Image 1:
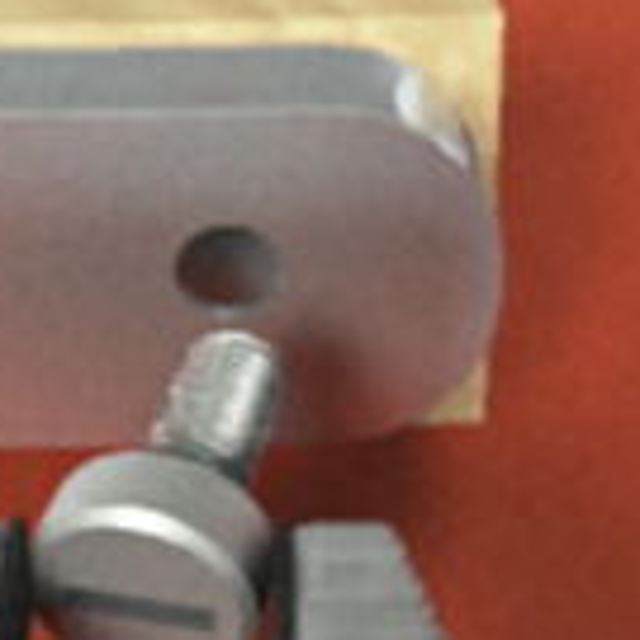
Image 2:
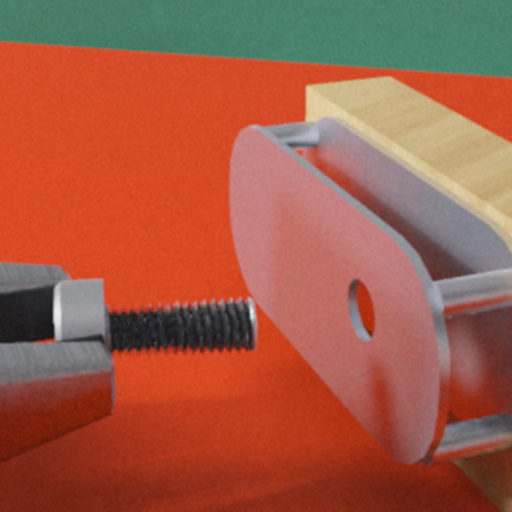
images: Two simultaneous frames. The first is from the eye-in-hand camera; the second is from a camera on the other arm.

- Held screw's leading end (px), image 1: (236, 373)
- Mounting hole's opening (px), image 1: (228, 272)
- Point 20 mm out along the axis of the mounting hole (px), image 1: (228, 406)
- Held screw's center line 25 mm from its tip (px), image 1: (146, 582)
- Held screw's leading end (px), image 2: (253, 324)
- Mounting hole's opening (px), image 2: (361, 310)
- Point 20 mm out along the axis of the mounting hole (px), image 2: (233, 332)
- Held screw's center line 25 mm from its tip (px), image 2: (76, 334)
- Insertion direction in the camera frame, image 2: [0.95, -0.14, 0.29]
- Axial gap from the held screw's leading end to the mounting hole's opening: 17.1 mm
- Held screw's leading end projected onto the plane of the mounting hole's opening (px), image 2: (363, 305)
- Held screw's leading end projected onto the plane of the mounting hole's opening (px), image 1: (235, 261)
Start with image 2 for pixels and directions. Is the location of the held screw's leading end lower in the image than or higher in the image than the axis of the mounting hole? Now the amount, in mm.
Higher, 0.6 mm
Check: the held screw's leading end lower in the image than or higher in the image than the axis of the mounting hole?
Higher
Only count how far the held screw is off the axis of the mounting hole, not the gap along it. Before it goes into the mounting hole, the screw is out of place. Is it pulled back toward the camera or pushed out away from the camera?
Pulled back
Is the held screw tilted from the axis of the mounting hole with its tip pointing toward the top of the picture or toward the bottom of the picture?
Down
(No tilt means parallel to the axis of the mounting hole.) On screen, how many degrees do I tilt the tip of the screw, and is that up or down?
6.7°, up
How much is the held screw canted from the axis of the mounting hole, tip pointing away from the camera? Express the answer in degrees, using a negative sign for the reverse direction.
-11.4
